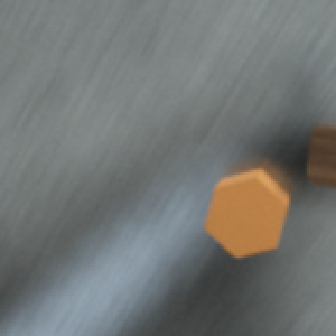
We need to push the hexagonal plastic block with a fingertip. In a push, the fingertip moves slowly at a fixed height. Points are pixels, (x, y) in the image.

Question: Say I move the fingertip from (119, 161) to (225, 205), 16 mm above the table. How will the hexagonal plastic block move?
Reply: It slides along with almost no turn.
